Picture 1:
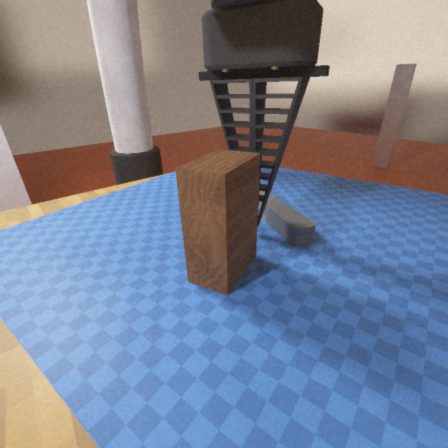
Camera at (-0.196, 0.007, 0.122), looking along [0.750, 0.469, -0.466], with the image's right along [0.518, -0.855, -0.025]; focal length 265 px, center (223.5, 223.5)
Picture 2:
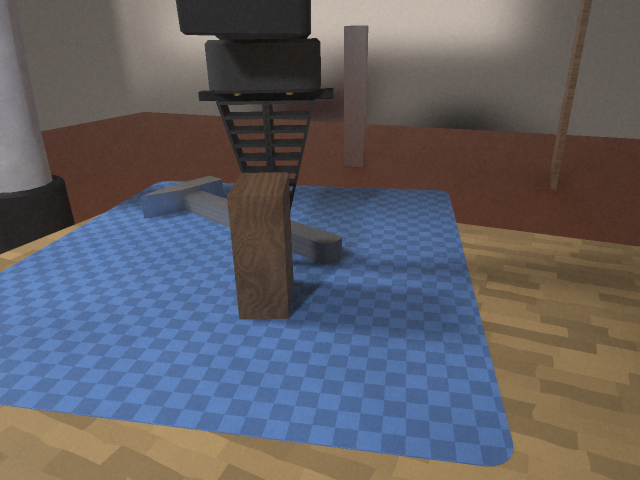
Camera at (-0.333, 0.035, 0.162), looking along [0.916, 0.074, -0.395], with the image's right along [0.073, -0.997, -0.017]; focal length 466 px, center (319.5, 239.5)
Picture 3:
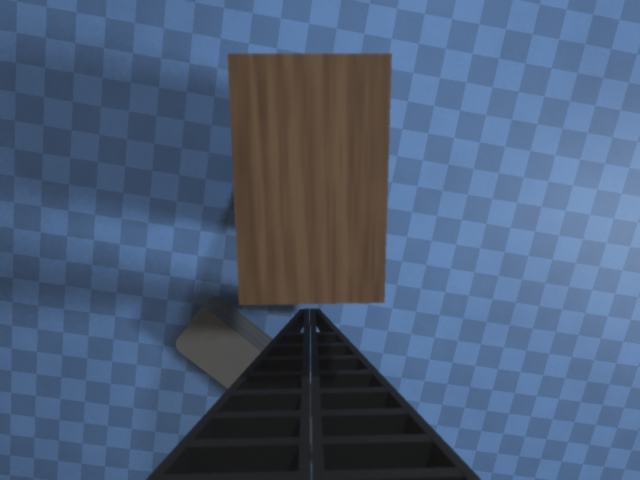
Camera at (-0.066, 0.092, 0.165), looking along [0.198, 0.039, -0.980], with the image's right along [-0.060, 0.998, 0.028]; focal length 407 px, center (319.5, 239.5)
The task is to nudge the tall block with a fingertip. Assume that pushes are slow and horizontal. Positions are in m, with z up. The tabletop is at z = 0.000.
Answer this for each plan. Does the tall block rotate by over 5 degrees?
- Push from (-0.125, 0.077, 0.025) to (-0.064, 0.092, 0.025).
No.
